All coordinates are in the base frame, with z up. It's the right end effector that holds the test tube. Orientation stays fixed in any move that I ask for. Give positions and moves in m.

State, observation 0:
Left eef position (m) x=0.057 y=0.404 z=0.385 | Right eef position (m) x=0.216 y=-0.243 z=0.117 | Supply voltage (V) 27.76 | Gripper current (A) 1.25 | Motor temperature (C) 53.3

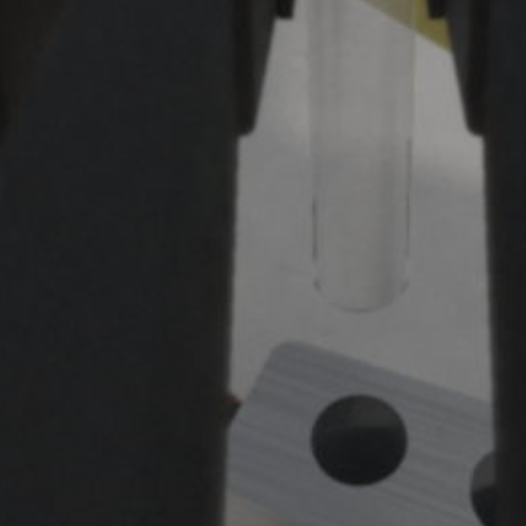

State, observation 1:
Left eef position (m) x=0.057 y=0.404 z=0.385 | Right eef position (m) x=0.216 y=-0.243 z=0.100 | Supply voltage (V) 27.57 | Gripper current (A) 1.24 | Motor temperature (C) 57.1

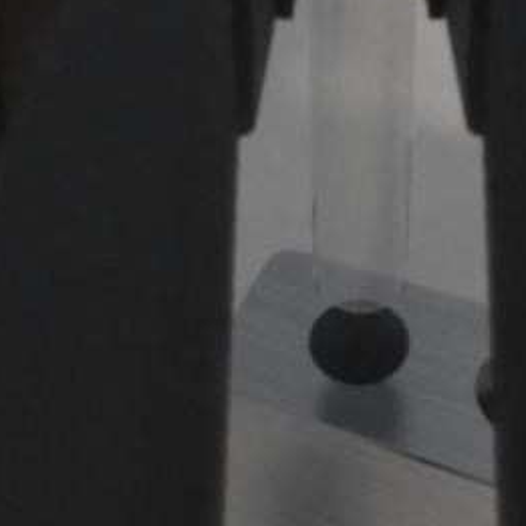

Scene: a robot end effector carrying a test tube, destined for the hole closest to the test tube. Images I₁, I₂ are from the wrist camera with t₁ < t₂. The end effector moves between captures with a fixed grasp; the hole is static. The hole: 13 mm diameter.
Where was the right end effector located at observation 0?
x=0.216 y=-0.243 z=0.117
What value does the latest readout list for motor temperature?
57.1 C
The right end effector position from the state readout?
x=0.216 y=-0.243 z=0.100
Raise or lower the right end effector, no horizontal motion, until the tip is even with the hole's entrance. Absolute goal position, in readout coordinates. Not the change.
x=0.216 y=-0.243 z=0.089
